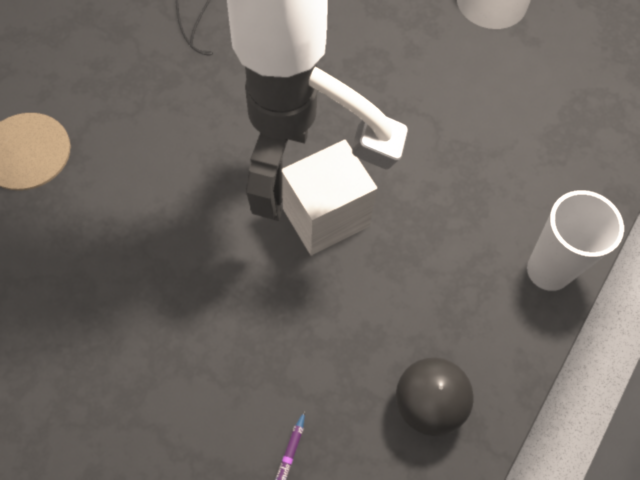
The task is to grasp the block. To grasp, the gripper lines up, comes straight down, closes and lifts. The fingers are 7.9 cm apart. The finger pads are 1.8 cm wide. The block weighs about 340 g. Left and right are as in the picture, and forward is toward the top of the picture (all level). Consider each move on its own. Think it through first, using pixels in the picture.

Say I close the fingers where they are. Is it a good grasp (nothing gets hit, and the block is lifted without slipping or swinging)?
Open fingertips: (272, 209) and (296, 141)
Their height above the table: 7.8 cm
Way in: clear.
The fingers overlap it by 0.7 cm from their tips.
They meet a corner or a slope.
That's too steep for friction to hold.
Answer: No

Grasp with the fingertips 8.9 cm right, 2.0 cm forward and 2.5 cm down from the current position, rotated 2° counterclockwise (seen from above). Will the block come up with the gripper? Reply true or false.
Open fingertips: (365, 204) and (380, 139)
Their height above the table: 5.2 cm
Way in: a finger hits the block at (372, 190).
Answer: false

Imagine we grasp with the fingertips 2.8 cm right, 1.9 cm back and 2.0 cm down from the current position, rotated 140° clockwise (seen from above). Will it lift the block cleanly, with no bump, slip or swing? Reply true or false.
Open fingertips: (297, 170) and (330, 235)
Their height above the table: 5.8 cm
Way in: clear.
The fingers overlap it by 2.8 cm from their tips.
Width at the pads: 6.3 cm
Once gripped, the pads press on it about 5° from head-on.
Weight: about 340 g
Center of mass: (327, 199), 1.8 cm horizontally from the middle of where it's gripped
The pads can hold that.
Answer: true

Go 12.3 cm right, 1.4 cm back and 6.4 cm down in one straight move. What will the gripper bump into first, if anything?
Path of the gripper's tip: (284, 175) to (402, 217)
Height above the table: 7.8 cm to 1.4 cm
After 2.8 cm, a finger hits the block at (307, 221).
Answer: The block

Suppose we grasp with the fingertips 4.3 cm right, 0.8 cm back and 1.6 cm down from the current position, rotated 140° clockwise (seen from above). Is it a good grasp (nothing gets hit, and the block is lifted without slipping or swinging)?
Open fingertips: (312, 159) and (345, 223)
Their height above the table: 6.2 cm
Way in: clear.
The fingers overlap it by 2.4 cm from their tips.
Width at the pads: 6.2 cm
Once gripped, the pads press on it about 5° from head-on.
Weight: about 340 g
Center of mass: (327, 199), 0.0 cm horizontally from the middle of where it's gripped
The pads can hold that.
Answer: Yes.

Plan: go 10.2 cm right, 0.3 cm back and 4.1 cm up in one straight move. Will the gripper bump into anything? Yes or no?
Path of the gripper's tip: (284, 175) to (393, 157)
Height above the table: 7.8 cm to 11.9 cm
Nothing is in the way.
Answer: No
